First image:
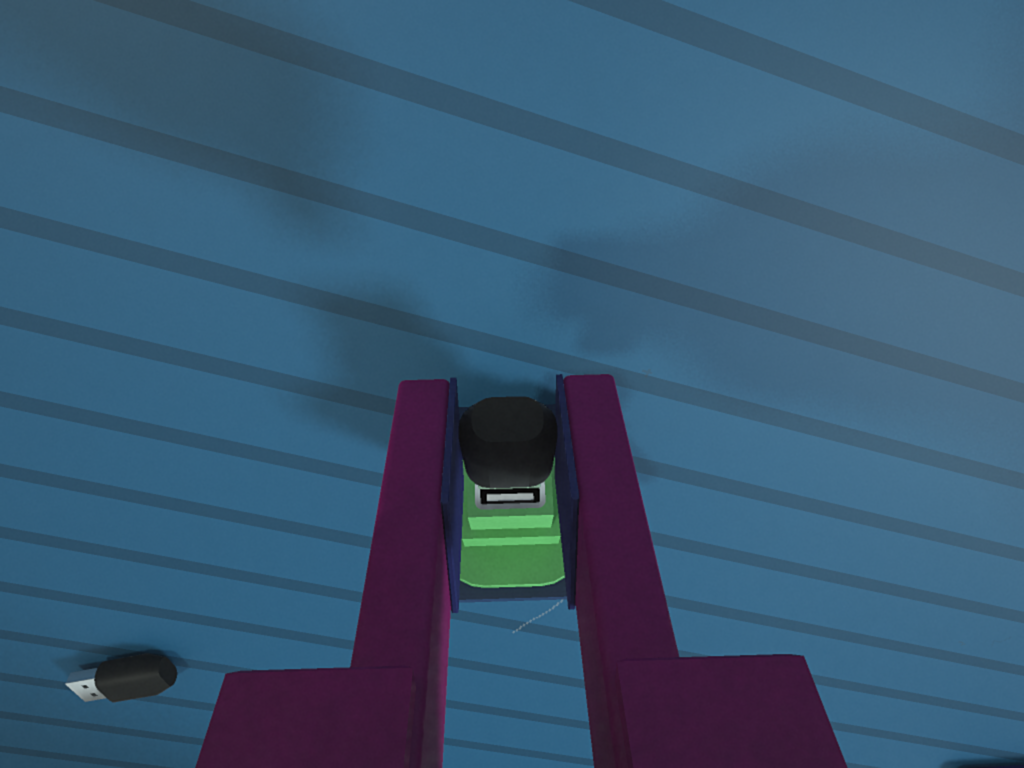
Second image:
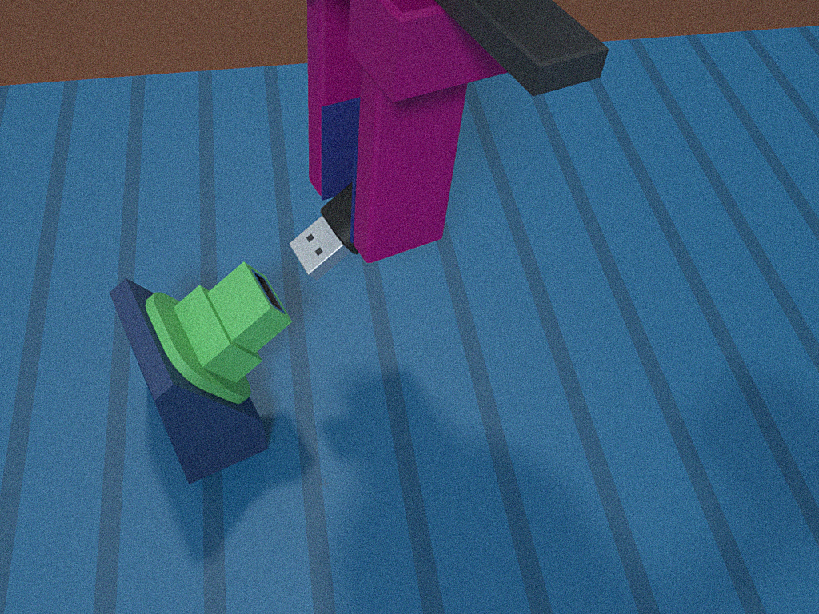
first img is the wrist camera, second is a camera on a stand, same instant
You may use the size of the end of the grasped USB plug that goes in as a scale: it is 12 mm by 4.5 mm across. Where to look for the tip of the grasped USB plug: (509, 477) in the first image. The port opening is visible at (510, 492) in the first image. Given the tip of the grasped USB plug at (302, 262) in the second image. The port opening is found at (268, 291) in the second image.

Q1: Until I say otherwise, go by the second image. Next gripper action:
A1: It's lined up and straight, so slide it straight in.

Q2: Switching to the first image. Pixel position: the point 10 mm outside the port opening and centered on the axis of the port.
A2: (509, 479)

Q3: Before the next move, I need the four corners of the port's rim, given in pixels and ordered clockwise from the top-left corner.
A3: (480, 481), (539, 479), (540, 502), (480, 504)

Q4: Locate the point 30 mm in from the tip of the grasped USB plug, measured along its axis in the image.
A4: (507, 428)

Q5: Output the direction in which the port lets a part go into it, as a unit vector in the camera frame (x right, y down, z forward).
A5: [0.01, 0.37, 0.93]

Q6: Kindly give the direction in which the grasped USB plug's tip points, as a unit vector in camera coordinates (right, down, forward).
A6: [0.01, 0.37, 0.93]

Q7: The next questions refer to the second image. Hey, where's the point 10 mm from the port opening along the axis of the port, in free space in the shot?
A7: (296, 267)

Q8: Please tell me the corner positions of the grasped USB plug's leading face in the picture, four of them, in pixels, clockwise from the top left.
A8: (288, 243), (297, 250), (316, 281), (307, 274)

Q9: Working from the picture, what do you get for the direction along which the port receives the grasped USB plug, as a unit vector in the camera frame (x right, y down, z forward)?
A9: [-0.77, 0.63, 0.12]

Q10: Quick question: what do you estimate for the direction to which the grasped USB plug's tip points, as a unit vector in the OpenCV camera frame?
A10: [-0.77, 0.63, 0.12]

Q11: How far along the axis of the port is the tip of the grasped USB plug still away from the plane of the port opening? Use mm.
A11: 11.9 mm

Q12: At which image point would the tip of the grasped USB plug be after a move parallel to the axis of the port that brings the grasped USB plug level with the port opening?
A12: (268, 291)

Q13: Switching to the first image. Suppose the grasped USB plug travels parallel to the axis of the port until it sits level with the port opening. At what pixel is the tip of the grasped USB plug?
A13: (509, 491)
